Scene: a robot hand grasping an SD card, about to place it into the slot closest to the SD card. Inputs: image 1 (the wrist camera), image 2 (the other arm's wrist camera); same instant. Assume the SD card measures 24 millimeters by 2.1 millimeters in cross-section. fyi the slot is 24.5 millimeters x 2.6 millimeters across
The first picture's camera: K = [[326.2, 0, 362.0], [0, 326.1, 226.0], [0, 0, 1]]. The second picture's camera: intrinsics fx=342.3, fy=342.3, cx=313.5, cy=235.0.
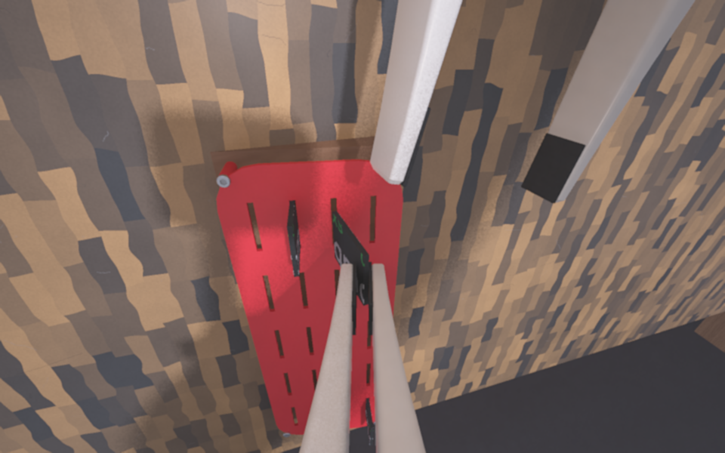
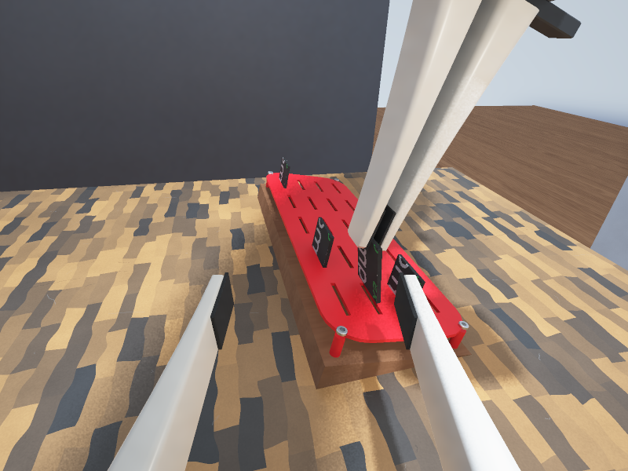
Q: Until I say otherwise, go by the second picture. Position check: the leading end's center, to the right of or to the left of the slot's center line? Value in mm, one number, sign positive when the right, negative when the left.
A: -2
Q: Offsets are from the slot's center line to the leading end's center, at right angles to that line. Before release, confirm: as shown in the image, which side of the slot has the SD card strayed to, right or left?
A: Left
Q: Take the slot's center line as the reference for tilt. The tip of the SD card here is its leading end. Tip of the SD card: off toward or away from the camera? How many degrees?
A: Away, 10°
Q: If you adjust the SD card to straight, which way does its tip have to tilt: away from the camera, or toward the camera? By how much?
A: Toward the camera, 10 degrees
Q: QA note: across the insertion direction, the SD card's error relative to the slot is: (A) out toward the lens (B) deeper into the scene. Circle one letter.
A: B
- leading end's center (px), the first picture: [335, 234]
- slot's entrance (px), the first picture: [334, 223]
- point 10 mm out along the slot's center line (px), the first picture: [336, 236]
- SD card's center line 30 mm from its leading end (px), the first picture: [364, 278]
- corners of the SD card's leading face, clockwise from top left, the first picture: [331, 211], [336, 210], [338, 256], [334, 257]
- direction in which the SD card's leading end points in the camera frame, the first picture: [-0.41, -0.51, 0.76]
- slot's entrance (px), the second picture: [370, 297]
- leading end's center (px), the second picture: [368, 288]
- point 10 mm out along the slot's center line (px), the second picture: [376, 281]
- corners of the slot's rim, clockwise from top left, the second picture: [359, 283], [363, 283], [383, 314], [378, 314]
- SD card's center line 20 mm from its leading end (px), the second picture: [368, 256]
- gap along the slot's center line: 3 mm
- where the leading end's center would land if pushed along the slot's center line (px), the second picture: [367, 292]
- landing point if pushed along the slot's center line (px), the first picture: [335, 231]
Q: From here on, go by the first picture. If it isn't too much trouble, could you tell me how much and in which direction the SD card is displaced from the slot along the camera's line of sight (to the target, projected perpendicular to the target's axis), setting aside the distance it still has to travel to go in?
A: 4 mm away from the camera
